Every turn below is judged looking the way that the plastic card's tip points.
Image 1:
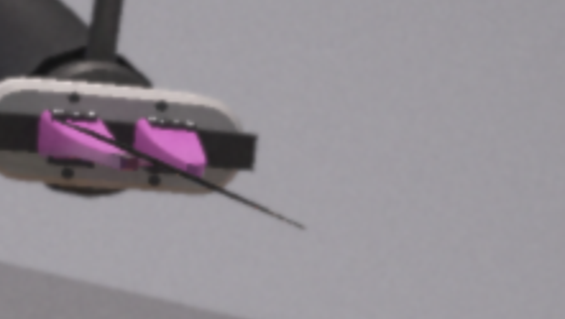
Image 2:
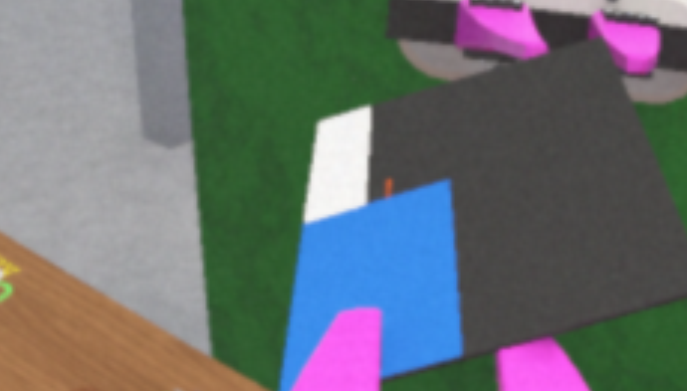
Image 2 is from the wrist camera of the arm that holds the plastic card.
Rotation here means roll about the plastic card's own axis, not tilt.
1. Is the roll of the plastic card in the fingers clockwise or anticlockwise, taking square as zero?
anticlockwise
